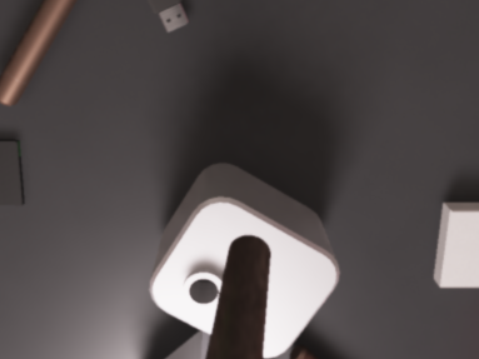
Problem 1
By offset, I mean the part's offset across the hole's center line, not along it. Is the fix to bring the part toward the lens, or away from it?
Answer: Away from the lens, 38.8 mm.

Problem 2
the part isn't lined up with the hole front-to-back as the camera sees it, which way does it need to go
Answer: back, away from the camera

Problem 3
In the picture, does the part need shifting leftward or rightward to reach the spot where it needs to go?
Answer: It needs shifting leftward.

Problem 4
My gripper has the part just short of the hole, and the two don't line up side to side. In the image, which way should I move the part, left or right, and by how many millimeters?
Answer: Left, 11.3 mm

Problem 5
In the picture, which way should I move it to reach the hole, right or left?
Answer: left

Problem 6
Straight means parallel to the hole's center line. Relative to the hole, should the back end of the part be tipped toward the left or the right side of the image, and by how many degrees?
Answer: Toward the right side, 7 degrees

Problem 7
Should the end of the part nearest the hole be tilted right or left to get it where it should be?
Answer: left

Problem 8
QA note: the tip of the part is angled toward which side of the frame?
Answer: Right

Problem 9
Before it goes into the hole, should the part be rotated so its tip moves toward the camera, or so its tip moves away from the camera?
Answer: It should be rotated so its tip moves away from the camera.

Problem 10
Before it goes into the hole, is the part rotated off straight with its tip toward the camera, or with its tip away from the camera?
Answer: It's rotated with its tip toward the camera.

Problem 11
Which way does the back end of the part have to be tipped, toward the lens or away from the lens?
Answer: Toward the lens
